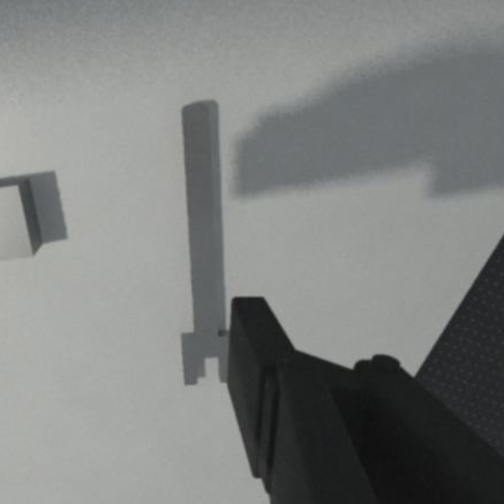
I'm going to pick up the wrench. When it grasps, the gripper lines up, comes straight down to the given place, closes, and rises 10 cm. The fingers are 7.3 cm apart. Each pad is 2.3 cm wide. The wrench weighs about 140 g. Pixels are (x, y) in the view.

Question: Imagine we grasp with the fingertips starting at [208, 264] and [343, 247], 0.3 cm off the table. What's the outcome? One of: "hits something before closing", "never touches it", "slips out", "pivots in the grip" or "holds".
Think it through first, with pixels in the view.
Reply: Way in: a finger hits the wrench at [205, 245].
Answer: hits something before closing
